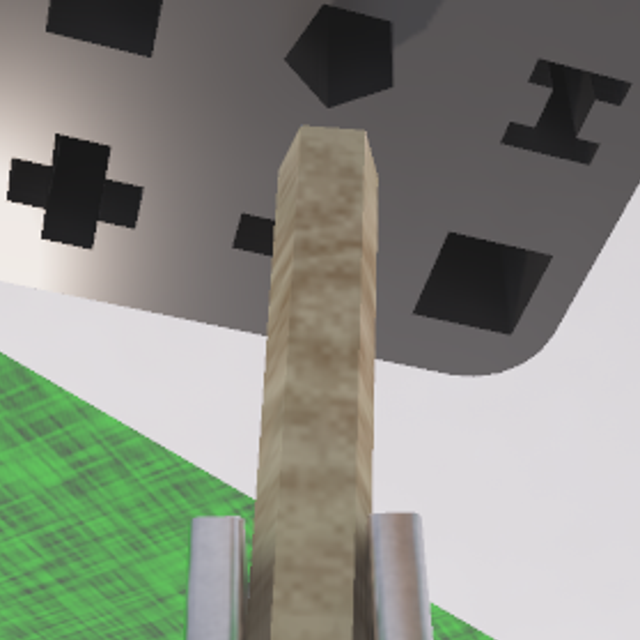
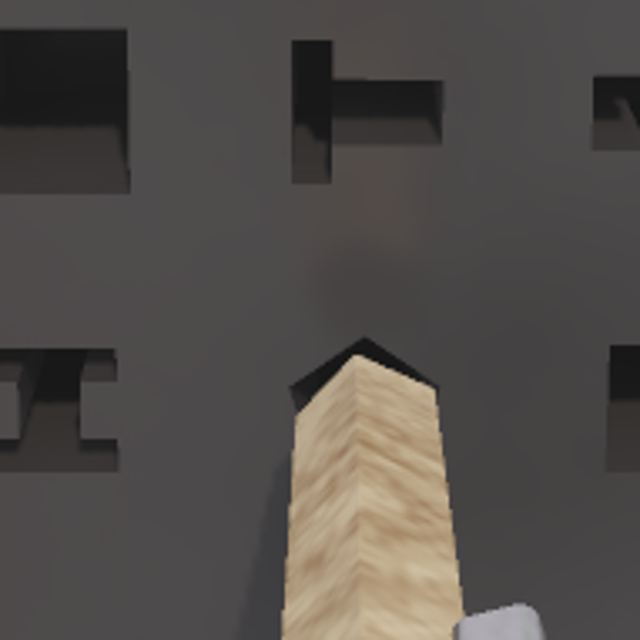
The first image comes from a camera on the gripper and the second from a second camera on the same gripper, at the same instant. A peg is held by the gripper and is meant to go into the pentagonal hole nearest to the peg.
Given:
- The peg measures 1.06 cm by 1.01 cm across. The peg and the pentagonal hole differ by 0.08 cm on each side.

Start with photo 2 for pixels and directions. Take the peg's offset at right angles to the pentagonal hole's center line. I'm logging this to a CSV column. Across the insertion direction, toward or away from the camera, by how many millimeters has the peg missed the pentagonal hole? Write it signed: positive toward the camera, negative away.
5.0

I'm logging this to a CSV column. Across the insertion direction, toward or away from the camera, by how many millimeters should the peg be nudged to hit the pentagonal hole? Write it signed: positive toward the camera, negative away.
-5.0

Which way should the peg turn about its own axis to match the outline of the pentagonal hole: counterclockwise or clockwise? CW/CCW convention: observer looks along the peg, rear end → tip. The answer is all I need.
Clockwise

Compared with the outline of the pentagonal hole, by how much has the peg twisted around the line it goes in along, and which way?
Anticlockwise, 11°.

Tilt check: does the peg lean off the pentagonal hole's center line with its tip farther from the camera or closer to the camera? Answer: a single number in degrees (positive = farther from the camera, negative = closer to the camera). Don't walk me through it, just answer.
8

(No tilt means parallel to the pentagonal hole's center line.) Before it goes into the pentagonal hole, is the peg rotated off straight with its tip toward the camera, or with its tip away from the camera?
It's rotated with its tip away from the camera.
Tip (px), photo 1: [329, 159]
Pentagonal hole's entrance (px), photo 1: [344, 57]
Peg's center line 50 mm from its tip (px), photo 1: [311, 575]
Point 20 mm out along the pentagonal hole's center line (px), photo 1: [345, 172]
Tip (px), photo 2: [369, 423]
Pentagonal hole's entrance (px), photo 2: [364, 409]
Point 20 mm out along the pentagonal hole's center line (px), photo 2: [368, 548]
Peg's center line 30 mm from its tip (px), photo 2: [376, 614]
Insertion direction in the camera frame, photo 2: [-0.03, -0.21, 0.98]
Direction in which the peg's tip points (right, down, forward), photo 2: [-0.02, -0.08, 1.00]
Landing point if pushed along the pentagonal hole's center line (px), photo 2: [367, 352]
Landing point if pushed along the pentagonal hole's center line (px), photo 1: [329, 96]
